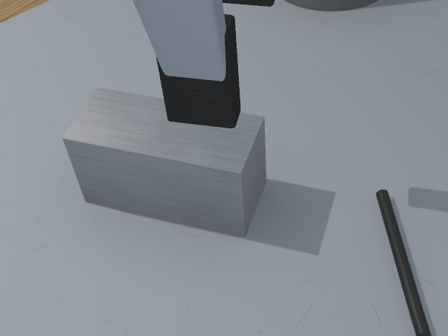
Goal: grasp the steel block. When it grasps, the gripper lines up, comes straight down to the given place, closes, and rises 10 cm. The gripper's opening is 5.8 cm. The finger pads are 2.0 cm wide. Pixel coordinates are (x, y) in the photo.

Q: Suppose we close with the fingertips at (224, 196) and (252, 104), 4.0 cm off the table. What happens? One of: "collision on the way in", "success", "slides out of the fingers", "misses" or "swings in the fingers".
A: swings in the fingers
